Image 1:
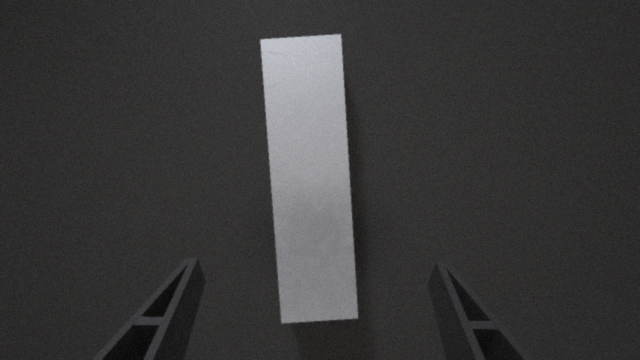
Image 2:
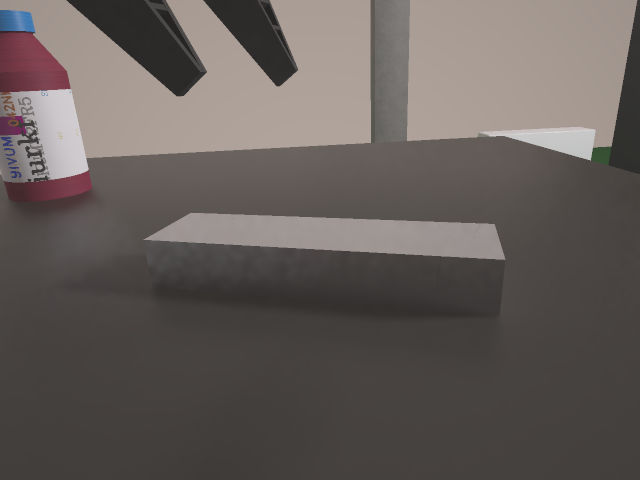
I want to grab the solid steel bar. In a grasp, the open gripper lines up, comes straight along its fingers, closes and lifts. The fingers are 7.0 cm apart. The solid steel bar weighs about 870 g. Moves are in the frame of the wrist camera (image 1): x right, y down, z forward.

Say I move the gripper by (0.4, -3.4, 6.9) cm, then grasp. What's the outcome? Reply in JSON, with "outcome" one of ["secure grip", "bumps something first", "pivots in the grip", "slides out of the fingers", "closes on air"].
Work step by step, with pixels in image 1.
Open fingertips: (257, 168) and (392, 170)
Their height above the table: 0.9 cm
Way in: clear.
The fingers overlap it by 1.9 cm from their tips.
Width at the pads: 3.8 cm
Once gripped, the pads press on it head-on.
Weight: about 870 g
Center of mass: (310, 181)
The pads can hold that.
Answer: {"outcome": "secure grip"}

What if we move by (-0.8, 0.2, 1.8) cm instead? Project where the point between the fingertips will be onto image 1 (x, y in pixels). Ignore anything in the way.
(295, 263)

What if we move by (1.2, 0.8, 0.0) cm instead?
(356, 297)

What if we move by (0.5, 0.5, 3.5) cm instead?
(331, 259)
